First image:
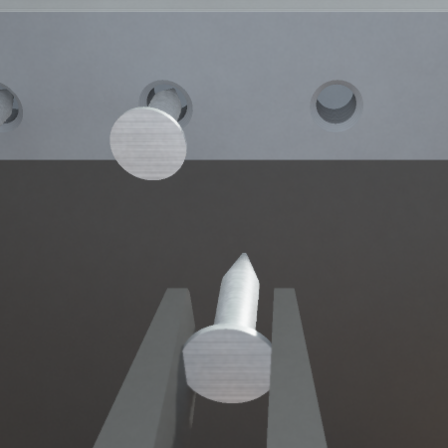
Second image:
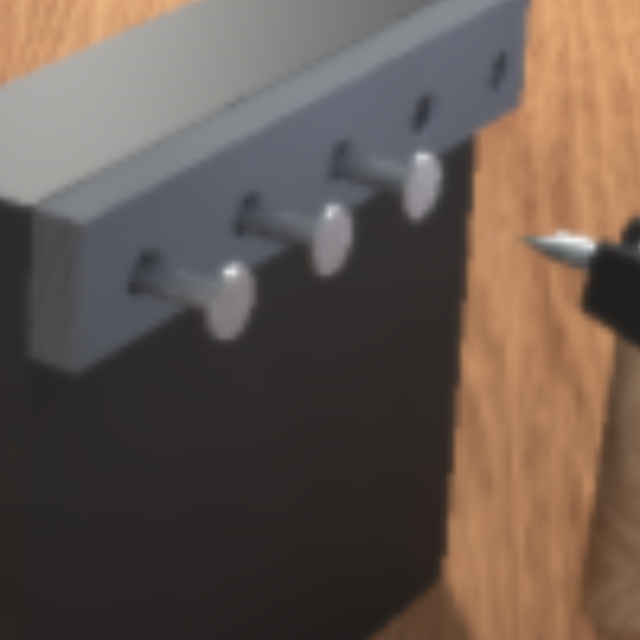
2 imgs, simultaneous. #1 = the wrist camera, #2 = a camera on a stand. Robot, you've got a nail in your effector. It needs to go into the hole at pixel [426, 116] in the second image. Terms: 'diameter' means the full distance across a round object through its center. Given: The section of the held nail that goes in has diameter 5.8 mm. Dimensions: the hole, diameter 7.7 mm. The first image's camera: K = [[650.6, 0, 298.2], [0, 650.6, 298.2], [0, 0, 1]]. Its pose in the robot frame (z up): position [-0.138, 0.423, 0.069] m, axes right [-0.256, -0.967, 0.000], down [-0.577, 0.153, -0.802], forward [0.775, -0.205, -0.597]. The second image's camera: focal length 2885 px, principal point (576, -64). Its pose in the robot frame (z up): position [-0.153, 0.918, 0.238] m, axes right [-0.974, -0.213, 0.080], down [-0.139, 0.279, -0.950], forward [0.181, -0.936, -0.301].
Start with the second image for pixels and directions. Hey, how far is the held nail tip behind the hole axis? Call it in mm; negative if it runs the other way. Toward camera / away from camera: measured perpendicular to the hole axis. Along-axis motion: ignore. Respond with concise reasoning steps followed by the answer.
The second image: leading end at (522, 238), hole at (426, 116)
The first image: leading end at (244, 254), hole at (336, 106)
Let g be the gap along the axis, d the offset away from the second image's camera, and s the offset downward in the second image
s ≈ 18.4 mm
In the second image it looks 24.5 mm out along the axis: 0.89 g + 0.45 d - 0.01 s = 24.5
In the first image it looks -17.9 mm across the axis (right is positive): 0.83 d - 0.56 s = -17.9
Solving: g = 32.4 mm, d = -9.2 mm
Final answer: -9.2

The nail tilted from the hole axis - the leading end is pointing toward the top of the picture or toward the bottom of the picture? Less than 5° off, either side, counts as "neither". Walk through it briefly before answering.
Leading end at (522, 238)
10 mm back along its center line: (568, 250)
If it were straight, that would be at (568, 251)
The difference has a component of 0.8 px toward the top of the picture
At about 5.19 px/mm, that's 0.8 / 5.19 = 0.2 mm
Its rear end leans asin(0.2 / 10) = 1° that way, so its leading end points toward the bottom of the picture
Final answer: neither
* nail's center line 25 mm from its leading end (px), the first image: (230, 355)
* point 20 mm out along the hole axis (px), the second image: (512, 139)
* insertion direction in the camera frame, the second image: [-0.89, -0.21, 0.41]
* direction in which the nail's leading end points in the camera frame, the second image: [-0.89, -0.19, 0.42]
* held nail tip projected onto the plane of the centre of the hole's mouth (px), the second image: (381, 198)
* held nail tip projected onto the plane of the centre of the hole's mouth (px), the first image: (255, 168)

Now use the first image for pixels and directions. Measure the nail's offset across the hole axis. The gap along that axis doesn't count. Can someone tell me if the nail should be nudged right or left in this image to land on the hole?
It should be nudged right.
